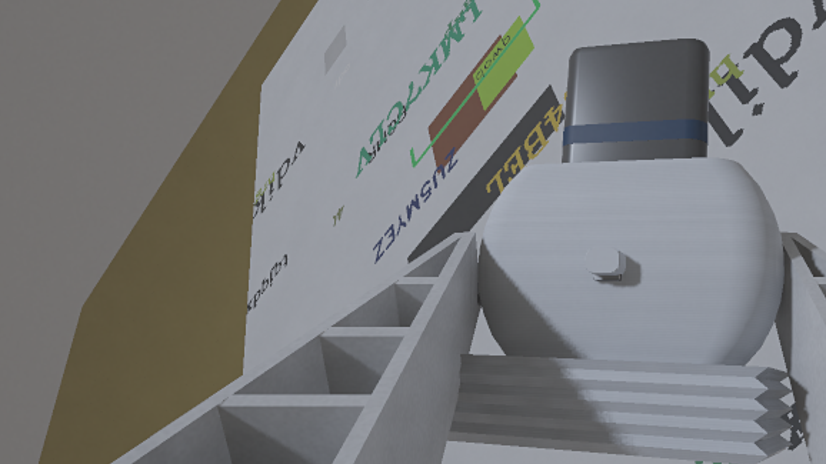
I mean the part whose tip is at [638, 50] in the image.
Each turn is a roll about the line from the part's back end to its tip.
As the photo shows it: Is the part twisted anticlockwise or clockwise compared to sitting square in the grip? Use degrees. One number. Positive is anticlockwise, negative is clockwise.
18
